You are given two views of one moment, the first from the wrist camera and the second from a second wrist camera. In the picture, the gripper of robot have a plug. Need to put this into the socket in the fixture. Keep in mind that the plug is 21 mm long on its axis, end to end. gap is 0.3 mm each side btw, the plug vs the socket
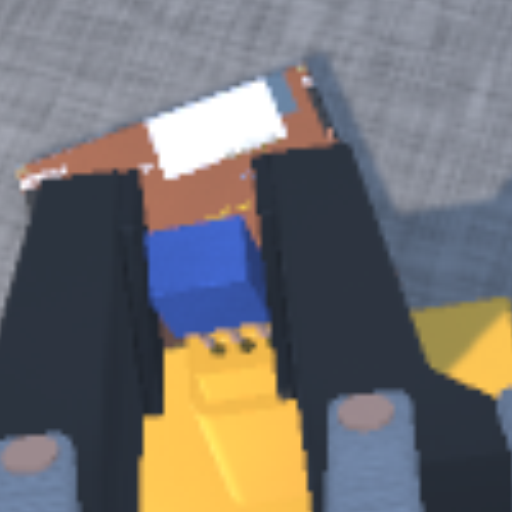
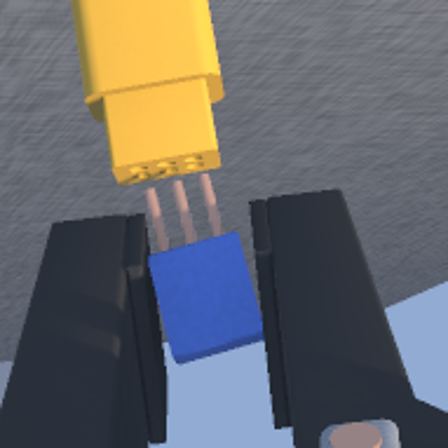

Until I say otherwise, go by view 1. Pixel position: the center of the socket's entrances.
[245, 330]
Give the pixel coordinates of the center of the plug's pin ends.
[236, 325]
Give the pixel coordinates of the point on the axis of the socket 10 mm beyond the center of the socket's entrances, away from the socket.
[235, 298]
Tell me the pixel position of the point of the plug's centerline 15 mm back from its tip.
[208, 277]
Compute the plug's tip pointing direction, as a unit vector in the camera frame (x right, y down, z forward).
[0.18, 0.56, 0.81]
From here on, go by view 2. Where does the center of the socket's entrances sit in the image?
[167, 167]
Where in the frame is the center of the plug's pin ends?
[177, 185]
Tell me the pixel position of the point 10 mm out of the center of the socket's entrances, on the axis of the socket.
[179, 243]
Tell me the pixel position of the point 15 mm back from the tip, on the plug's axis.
[207, 299]
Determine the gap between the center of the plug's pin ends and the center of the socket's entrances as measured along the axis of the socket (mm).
2.6
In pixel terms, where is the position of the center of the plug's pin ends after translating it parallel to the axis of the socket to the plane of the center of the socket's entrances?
[174, 165]
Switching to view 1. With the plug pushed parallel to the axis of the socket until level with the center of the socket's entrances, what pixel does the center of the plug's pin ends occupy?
[239, 333]
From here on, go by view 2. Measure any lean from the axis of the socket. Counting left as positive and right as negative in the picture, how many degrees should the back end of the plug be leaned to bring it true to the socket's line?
5°
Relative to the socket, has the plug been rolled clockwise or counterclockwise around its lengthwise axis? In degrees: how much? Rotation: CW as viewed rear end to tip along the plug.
0 degrees
